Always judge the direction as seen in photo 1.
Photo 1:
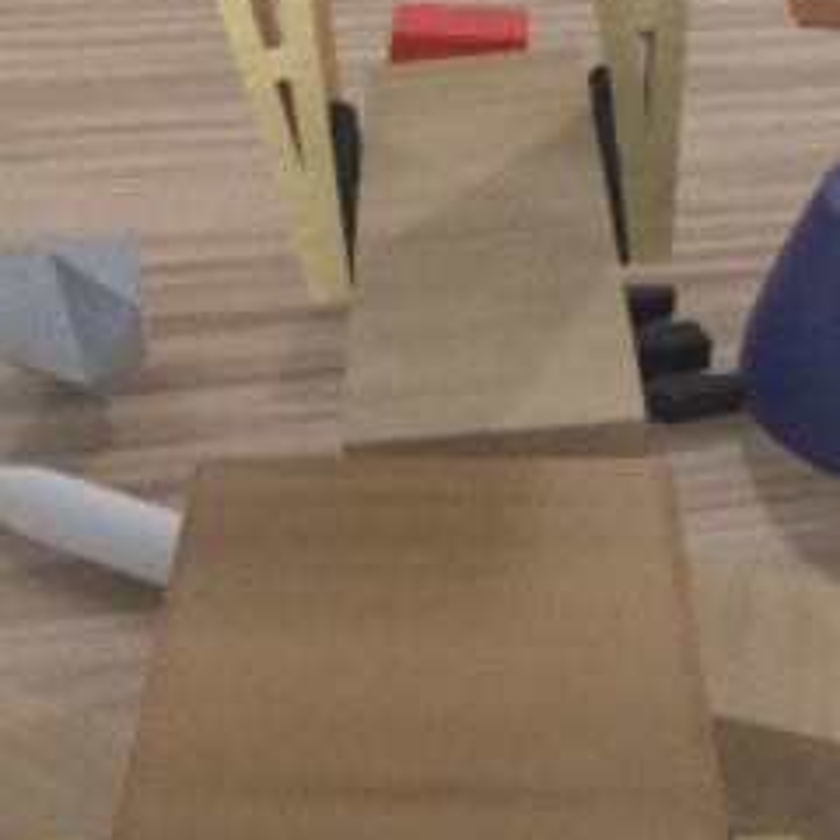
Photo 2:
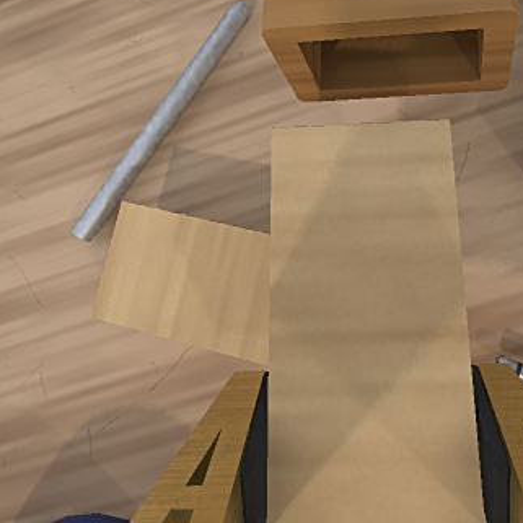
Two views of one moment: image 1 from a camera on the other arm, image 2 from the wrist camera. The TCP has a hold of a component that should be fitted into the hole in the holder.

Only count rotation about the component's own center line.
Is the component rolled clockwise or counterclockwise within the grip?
Clockwise
